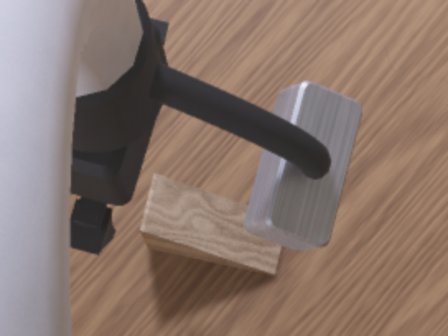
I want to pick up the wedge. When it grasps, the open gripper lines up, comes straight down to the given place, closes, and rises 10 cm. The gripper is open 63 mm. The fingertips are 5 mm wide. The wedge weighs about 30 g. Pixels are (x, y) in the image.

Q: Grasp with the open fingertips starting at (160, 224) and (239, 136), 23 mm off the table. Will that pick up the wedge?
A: No.
